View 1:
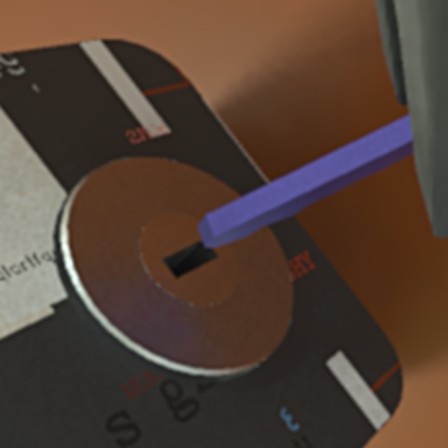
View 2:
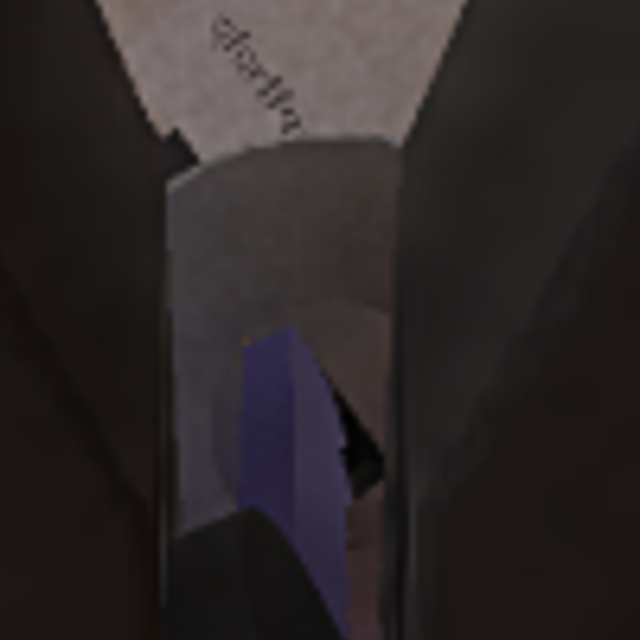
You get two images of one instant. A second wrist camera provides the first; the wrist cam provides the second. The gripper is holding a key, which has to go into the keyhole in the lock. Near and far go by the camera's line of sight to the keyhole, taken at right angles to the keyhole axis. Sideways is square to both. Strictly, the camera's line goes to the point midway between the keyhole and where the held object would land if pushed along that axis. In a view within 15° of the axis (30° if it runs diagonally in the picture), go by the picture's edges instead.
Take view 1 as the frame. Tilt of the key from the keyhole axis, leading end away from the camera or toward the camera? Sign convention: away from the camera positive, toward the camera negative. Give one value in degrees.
-13

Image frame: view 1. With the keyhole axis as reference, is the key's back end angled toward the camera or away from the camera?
away

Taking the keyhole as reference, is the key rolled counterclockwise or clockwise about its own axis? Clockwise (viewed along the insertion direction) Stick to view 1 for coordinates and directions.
clockwise

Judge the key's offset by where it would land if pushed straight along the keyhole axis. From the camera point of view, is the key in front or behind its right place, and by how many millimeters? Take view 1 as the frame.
In front, 3.1 mm

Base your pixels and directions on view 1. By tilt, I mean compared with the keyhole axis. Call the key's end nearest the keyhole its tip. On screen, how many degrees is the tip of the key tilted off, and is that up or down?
16°, up
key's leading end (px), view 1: [206, 236]
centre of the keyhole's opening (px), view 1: [191, 258]
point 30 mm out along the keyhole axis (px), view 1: [339, 117]
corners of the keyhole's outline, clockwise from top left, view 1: [161, 259], [204, 238], [219, 256], [176, 279]
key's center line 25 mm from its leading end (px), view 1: [390, 147]
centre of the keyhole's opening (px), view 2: [331, 428]
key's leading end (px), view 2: [298, 382]
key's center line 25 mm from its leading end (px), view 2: [302, 584]
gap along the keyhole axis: 7.3 mm
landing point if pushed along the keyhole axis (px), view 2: [296, 383]
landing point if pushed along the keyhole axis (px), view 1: [174, 267]

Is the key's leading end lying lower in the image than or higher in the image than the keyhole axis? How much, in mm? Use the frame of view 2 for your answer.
higher, 2.4 mm

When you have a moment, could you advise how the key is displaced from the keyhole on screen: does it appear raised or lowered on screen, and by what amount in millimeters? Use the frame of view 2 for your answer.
Raised, 2.4 mm
